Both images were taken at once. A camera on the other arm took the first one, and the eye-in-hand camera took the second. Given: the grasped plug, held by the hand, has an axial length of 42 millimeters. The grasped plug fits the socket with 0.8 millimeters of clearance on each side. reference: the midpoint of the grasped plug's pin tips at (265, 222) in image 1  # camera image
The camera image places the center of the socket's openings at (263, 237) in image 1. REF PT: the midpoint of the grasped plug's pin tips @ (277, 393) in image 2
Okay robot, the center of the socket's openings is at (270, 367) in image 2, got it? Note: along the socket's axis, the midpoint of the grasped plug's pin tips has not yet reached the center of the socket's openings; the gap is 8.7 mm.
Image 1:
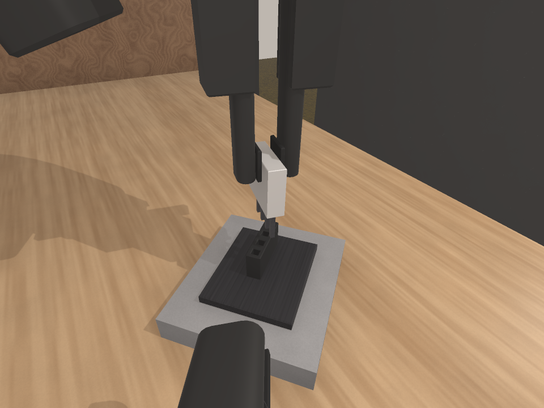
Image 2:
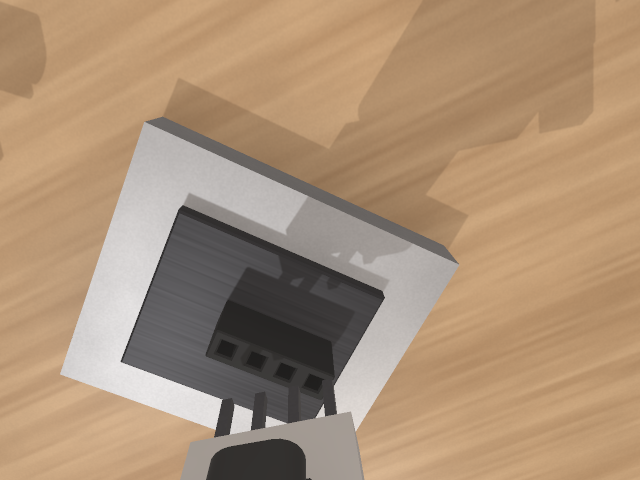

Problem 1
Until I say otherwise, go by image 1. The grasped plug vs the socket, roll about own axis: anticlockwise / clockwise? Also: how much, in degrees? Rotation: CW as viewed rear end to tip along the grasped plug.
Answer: 37° anticlockwise
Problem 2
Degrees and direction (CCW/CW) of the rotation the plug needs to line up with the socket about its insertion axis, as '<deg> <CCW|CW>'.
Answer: 37 CW
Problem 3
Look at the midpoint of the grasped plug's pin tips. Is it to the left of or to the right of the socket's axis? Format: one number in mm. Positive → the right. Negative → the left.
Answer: +1
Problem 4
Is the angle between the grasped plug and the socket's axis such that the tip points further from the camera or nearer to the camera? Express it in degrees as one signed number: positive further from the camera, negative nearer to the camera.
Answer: -1
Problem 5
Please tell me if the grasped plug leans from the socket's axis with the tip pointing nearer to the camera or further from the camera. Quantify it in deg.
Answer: 1° nearer
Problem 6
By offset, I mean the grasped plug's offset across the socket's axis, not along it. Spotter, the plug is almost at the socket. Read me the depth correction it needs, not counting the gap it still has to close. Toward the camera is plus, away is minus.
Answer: +2 mm
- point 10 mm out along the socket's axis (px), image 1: (263, 223)
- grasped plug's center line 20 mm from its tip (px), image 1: (265, 192)
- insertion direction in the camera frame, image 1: [-0.02, 0.81, 0.58]
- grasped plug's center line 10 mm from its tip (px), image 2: (276, 423)
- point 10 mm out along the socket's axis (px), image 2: (267, 392)
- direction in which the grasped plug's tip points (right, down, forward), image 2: [-0.03, -0.36, 0.93]
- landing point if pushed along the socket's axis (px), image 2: (279, 371)
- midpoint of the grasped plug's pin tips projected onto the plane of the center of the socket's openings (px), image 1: (264, 234)
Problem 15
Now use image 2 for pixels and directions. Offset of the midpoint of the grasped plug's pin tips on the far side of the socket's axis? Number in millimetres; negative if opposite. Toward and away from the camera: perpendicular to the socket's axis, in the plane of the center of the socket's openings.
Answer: +1
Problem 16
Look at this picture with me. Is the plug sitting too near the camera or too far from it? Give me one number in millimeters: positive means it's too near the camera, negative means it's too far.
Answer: -1 mm
